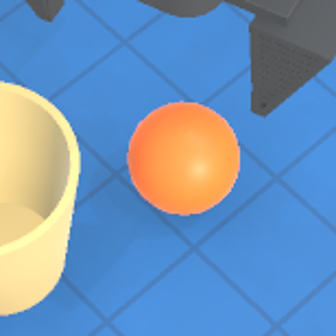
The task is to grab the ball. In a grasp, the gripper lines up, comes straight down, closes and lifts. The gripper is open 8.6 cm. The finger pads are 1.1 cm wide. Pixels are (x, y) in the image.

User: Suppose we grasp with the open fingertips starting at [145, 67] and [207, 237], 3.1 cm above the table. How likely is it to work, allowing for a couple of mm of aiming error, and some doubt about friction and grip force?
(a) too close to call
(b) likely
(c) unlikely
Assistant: a
